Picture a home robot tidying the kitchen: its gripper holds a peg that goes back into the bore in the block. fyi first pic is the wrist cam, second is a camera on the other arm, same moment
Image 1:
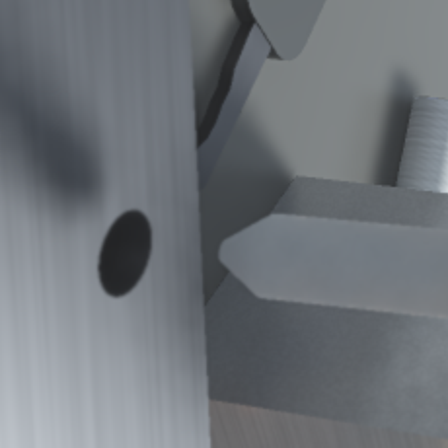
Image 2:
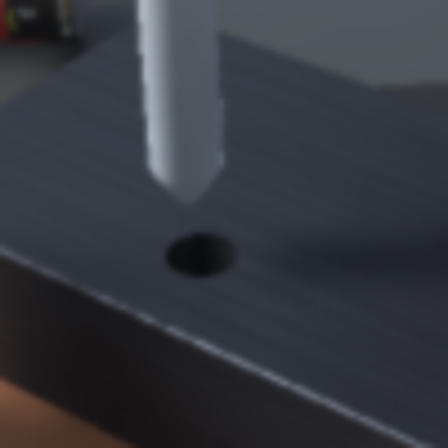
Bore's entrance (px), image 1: [125, 253]
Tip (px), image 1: [225, 251]
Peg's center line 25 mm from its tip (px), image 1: [421, 270]
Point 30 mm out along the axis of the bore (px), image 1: [352, 284]
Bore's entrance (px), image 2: [201, 254]
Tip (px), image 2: [188, 197]
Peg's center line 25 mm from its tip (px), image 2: [179, 40]
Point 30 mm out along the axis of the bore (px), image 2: [196, 70]
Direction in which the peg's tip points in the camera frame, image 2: [-0.01, 0.82, 0.58]
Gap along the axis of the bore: 11.6 mm
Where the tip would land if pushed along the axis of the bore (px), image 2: [191, 266]
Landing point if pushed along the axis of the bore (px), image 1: [140, 239]

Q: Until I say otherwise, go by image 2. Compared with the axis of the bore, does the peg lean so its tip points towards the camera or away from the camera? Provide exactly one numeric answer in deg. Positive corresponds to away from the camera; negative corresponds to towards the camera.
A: 2

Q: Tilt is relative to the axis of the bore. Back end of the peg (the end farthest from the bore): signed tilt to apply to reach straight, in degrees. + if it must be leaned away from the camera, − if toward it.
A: 2°

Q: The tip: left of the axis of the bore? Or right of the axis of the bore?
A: Left

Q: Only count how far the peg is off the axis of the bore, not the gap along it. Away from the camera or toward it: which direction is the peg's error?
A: Toward the camera.
